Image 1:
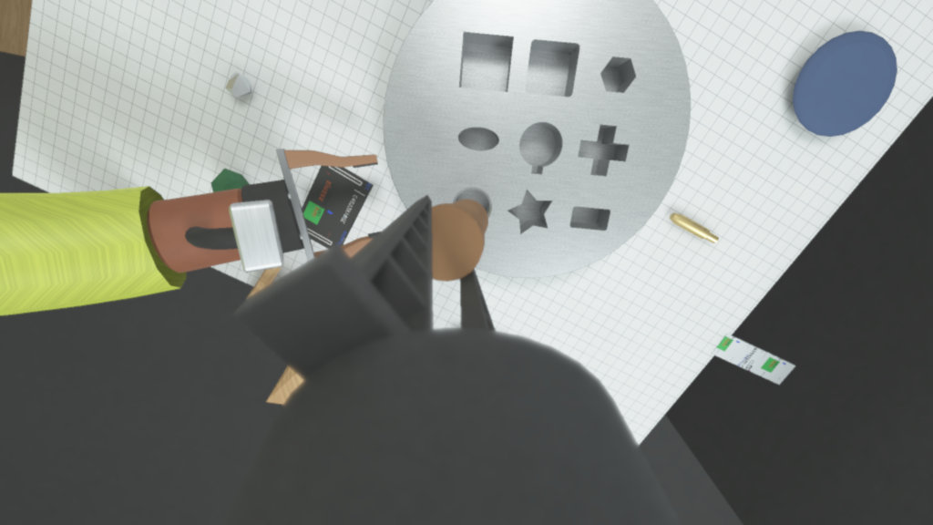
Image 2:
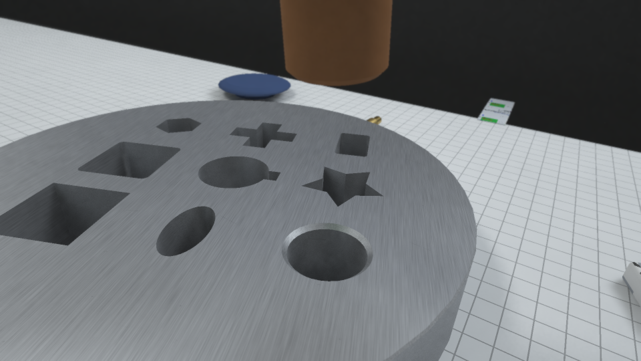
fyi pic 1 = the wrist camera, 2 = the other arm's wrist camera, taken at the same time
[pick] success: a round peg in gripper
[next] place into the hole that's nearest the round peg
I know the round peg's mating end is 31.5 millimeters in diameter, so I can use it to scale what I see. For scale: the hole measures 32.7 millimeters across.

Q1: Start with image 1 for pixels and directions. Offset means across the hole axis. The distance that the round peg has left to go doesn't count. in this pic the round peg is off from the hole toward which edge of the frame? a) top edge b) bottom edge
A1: a
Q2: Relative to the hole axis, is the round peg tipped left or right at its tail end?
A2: left
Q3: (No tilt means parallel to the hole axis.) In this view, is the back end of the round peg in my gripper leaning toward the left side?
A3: Yes
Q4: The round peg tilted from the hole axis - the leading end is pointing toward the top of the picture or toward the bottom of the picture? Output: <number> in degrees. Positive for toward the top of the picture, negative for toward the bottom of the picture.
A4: -4.3
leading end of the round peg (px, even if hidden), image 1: (467, 220)
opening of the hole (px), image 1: (472, 207)
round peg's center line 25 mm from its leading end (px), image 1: (463, 224)
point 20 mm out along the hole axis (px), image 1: (471, 210)
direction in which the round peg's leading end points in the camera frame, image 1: [0.11, -0.22, 0.97]
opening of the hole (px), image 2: (327, 249)
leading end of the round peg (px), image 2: (336, 70)
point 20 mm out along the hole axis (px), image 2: (330, 207)
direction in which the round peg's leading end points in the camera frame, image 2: [0.03, 0.84, 0.54]
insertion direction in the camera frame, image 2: [-0.05, 0.88, 0.48]
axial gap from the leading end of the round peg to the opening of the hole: 71.5 mm
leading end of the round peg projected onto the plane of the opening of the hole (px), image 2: (324, 252)
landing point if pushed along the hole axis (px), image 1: (469, 206)
